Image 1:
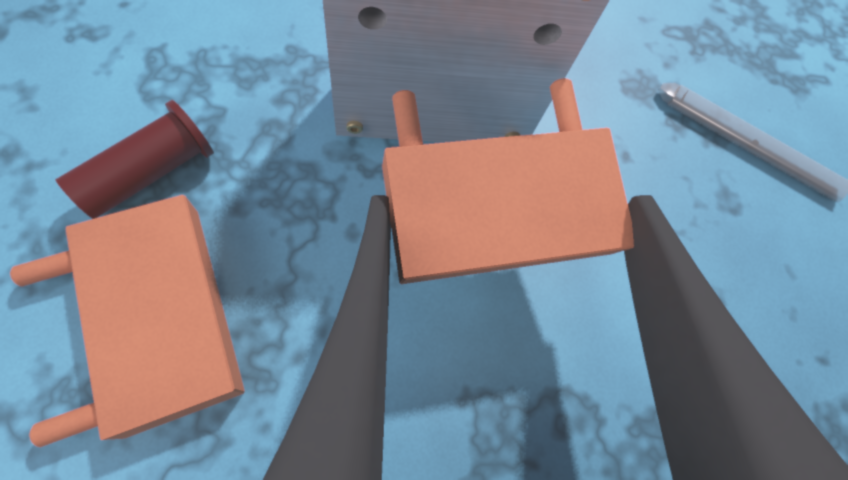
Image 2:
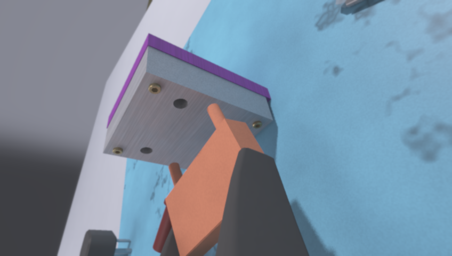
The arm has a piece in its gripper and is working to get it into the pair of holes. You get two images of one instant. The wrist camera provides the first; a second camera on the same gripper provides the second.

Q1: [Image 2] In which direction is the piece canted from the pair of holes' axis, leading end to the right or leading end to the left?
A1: left

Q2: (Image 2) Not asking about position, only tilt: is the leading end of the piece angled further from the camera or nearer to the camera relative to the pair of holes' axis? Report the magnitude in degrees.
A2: 4 degrees further

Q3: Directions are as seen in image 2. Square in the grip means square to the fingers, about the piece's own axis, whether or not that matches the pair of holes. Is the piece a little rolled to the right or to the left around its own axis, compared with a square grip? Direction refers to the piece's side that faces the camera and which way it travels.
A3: right

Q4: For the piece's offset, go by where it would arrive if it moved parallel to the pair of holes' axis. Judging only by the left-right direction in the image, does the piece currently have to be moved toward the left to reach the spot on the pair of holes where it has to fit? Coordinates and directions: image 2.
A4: Yes

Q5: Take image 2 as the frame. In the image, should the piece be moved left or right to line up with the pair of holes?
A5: Left

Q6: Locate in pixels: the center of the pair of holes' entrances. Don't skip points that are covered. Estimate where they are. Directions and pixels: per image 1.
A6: (461, 26)

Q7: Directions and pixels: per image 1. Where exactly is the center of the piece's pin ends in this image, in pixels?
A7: (484, 88)

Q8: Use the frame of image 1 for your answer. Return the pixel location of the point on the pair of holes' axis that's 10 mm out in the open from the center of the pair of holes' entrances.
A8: (463, 64)

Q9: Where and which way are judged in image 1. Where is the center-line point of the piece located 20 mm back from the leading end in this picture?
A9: (499, 171)

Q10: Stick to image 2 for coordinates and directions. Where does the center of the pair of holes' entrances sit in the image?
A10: (161, 129)

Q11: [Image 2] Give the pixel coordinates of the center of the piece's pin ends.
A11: (191, 138)

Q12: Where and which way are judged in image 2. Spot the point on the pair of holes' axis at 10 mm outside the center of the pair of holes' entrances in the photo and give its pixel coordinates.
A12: (161, 147)

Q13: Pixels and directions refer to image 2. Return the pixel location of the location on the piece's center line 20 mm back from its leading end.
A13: (206, 175)

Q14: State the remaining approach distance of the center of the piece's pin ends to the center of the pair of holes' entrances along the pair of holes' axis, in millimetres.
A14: 6.5 mm

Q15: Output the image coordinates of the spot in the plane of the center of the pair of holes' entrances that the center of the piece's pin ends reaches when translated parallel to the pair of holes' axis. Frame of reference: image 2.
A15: (190, 126)

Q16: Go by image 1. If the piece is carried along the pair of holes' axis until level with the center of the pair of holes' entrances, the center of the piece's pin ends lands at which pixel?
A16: (482, 65)

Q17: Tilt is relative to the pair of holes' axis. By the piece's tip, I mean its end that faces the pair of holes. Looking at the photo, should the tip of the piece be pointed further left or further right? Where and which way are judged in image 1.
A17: It should be pointed further right.

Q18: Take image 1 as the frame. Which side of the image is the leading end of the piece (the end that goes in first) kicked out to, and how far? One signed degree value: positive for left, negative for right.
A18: 7°
